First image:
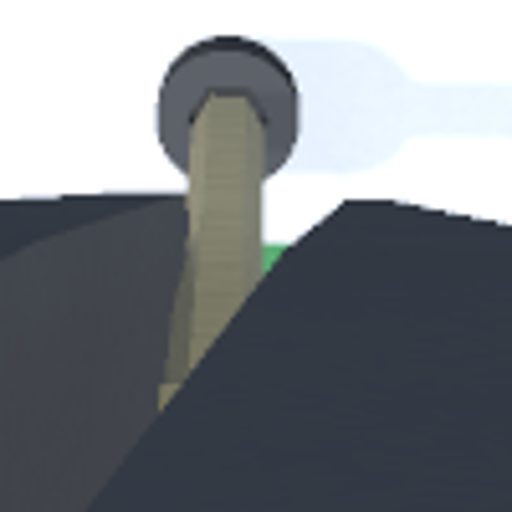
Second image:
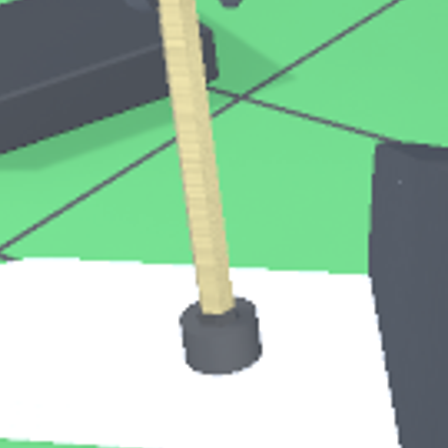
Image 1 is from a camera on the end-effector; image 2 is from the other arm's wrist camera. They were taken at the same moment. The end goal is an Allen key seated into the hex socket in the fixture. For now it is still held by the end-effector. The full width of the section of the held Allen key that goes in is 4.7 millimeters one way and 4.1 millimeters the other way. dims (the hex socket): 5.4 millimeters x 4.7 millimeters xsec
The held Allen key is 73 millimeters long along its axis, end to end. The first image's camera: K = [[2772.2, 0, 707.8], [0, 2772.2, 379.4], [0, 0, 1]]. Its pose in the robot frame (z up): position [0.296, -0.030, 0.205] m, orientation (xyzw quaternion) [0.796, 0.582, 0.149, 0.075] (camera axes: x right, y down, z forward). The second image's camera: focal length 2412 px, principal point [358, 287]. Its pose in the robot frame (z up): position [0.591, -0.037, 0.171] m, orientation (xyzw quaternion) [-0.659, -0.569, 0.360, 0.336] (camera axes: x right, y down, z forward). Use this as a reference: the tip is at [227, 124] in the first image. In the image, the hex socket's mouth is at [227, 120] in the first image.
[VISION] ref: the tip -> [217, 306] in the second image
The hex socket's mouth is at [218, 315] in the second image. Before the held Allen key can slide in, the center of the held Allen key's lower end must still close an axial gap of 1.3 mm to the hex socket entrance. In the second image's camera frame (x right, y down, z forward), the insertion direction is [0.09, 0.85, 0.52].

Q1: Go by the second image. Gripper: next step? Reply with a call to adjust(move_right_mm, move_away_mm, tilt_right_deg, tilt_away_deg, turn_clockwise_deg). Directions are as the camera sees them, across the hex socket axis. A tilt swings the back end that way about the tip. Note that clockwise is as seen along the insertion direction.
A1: adjust(0.0, 0.0, 0, 0, 0)
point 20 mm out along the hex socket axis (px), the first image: [223, 186]
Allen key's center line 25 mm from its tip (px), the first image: [224, 206]
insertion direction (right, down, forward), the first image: [-0.15, -0.29, 0.94]
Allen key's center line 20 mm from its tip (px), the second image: [197, 164]
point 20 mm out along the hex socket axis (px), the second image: [198, 174]
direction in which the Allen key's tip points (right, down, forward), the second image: [0.09, 0.86, 0.51]
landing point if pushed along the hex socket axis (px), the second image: [218, 315]
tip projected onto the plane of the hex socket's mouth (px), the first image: [228, 120]
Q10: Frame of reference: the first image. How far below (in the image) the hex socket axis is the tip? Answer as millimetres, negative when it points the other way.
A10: 0.0
